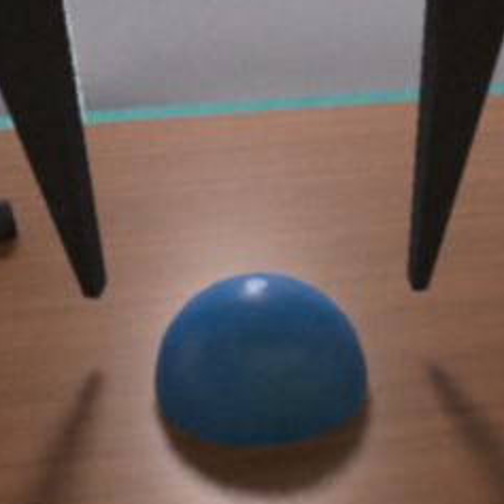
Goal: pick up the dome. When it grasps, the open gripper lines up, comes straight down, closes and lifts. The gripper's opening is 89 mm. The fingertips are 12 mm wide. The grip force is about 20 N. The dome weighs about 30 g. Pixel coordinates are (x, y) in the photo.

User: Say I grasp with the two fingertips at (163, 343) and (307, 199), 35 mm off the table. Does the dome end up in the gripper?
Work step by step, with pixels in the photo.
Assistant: Way in: clear.
Between the pads: nothing. They close 6 mm short of it.
Answer: No
